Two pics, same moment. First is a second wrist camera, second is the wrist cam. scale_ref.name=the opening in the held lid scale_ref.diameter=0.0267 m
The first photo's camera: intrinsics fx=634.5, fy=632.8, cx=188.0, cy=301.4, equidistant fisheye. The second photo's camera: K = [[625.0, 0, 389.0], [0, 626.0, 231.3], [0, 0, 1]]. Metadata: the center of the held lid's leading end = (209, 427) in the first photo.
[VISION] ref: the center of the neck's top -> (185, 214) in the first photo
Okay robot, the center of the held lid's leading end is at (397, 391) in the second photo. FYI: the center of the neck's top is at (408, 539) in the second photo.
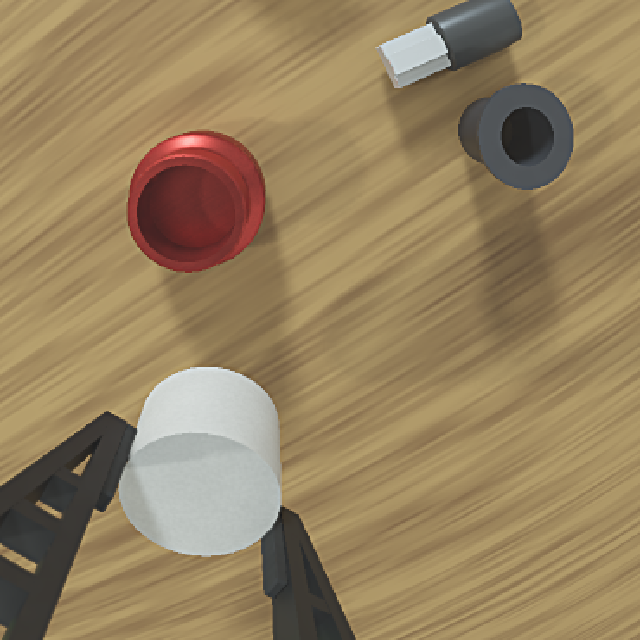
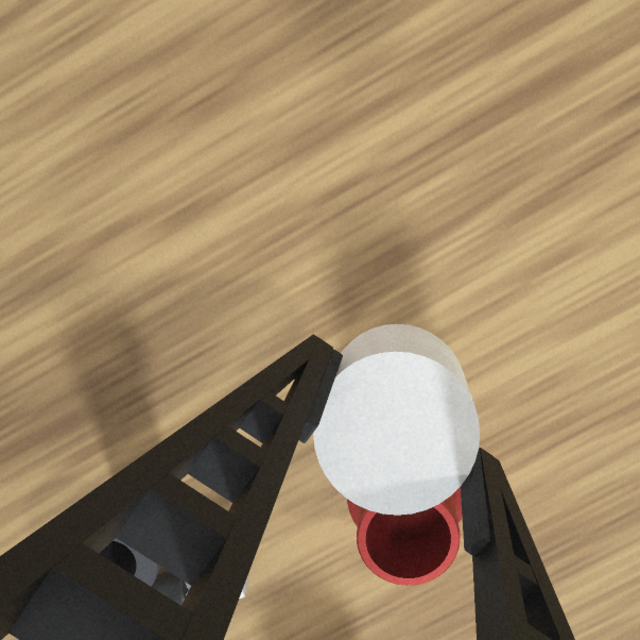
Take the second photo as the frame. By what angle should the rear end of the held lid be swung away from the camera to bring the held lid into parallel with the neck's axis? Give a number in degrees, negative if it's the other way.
5
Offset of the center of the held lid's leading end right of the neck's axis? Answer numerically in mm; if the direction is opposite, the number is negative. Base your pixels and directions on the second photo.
-1.6
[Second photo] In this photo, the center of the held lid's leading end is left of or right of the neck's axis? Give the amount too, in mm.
left, 1.6 mm
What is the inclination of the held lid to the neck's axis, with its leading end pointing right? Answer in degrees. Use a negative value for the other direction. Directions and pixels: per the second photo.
1
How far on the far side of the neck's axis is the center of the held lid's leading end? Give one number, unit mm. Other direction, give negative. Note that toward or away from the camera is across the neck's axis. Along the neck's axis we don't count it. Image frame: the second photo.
-44.0
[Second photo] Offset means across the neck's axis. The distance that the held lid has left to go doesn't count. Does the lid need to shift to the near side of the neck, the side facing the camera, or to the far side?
far
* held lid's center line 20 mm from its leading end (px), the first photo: (201, 485)
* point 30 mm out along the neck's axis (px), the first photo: (161, 244)
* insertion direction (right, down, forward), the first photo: [0.13, -0.30, 0.95]
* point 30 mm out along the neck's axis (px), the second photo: (411, 632)
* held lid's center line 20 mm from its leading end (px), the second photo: (396, 425)
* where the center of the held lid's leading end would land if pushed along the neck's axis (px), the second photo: (397, 369)
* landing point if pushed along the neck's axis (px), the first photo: (215, 400)
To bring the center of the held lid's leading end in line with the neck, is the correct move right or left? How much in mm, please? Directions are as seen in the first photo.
left, 20.0 mm
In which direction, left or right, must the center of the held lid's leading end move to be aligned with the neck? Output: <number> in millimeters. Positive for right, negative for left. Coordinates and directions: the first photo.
-20.0
